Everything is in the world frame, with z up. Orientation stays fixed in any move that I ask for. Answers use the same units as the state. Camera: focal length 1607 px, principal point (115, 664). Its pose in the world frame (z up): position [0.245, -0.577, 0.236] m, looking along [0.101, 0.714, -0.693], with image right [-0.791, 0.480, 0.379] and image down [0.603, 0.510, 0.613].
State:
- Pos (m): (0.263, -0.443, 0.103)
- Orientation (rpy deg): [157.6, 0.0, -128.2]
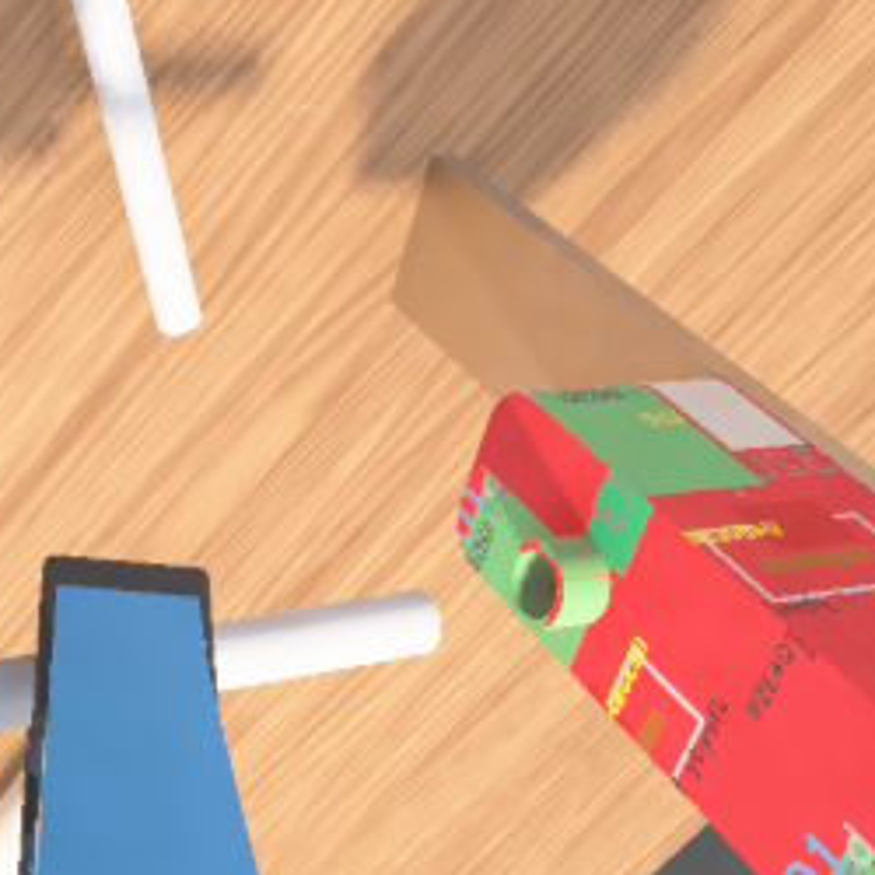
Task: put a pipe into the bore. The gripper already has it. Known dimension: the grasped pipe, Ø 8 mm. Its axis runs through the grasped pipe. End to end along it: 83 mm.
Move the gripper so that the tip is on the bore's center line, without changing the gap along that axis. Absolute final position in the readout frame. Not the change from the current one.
(0.263, -0.443, 0.099)
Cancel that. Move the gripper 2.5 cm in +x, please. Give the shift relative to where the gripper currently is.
(0.025, 0.000, 0.000)
